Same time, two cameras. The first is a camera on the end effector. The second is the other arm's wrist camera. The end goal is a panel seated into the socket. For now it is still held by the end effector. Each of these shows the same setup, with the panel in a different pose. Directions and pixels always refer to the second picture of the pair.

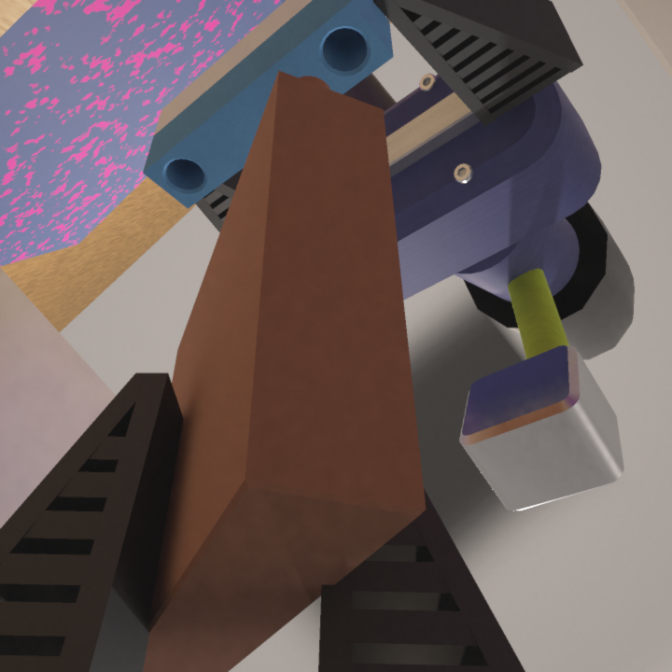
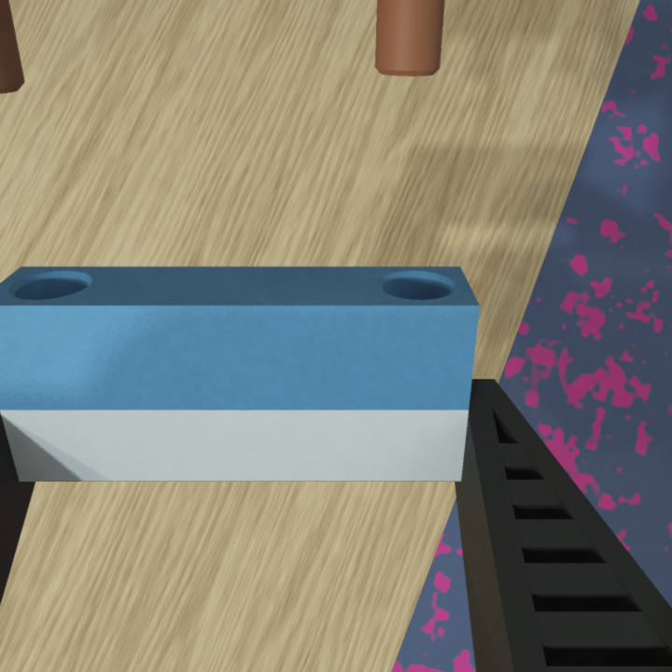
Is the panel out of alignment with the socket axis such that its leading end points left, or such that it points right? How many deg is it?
0 degrees

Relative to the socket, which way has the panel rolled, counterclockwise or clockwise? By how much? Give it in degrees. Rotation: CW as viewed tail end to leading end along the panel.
counterclockwise, 29 degrees

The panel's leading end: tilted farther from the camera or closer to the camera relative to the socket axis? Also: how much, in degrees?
farther, 1 degree
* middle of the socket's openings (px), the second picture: [233, 284]

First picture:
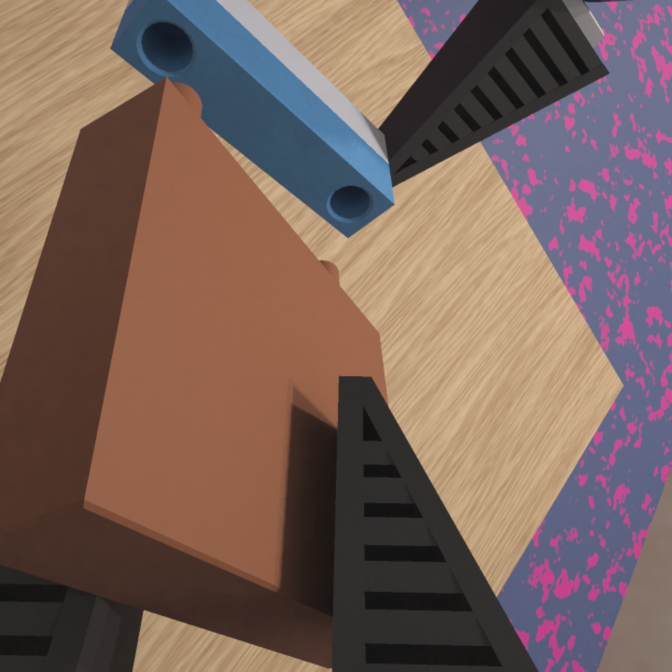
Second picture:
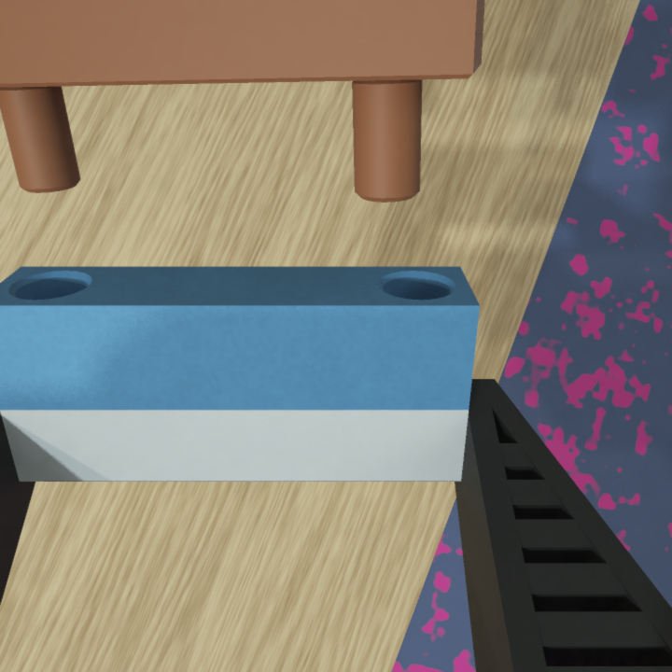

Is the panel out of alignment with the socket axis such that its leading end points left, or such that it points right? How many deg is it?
right, 2 degrees

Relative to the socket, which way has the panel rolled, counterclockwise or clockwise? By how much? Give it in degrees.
clockwise, 14 degrees

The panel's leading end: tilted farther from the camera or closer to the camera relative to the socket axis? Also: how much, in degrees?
closer, 1 degree
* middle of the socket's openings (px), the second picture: [233, 284]
